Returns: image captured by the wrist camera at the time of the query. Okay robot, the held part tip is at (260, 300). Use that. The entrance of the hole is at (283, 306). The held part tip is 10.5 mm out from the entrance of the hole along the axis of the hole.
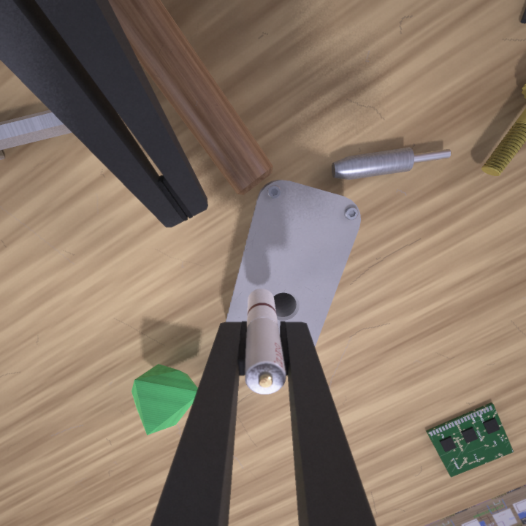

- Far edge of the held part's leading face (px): (262, 311)
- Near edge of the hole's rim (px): (282, 293)
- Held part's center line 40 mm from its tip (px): (264, 368)
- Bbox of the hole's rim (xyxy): [269, 293, 296, 318]
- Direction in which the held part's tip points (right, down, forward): [-0.04, -0.34, 0.94]
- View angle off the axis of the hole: 26°
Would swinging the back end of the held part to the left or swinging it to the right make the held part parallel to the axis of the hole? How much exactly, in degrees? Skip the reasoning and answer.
Left, 1°
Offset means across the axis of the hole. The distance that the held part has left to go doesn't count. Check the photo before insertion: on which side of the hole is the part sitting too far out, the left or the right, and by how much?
The left, 9.1 mm
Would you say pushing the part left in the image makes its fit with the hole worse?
Yes
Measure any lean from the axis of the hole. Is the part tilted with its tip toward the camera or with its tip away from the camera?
It's tilted 3° with its tip toward the camera.
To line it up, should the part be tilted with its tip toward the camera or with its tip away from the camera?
Tilt it 3° with its tip away from the camera.
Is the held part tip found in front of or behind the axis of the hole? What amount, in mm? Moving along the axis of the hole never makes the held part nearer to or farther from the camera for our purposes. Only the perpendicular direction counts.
In front, 8.7 mm
